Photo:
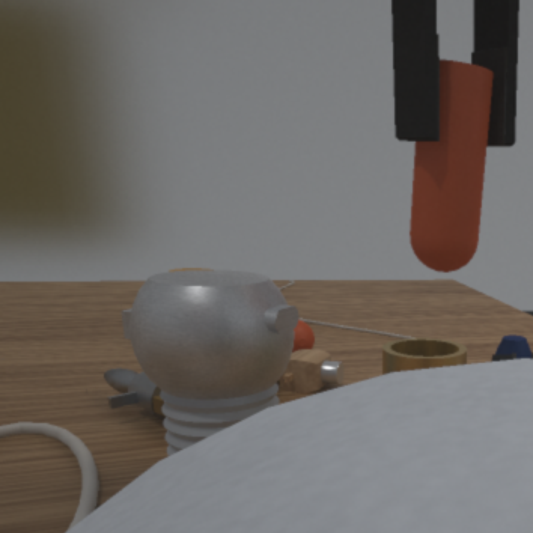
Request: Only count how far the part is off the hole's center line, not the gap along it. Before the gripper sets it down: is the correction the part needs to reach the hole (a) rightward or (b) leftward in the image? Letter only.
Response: b
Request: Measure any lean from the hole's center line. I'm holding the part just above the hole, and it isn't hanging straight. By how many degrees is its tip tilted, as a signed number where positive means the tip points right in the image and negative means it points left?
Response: -3.2°
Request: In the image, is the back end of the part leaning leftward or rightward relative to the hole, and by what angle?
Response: Rightward, 3.2°
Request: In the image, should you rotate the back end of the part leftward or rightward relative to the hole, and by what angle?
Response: Leftward, 3.2°
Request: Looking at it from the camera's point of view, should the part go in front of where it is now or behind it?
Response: front
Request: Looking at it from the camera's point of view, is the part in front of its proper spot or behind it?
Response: behind
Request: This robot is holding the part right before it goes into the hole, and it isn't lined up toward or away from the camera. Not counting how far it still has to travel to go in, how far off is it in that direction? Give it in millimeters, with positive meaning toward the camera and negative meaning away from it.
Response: -7.4 mm
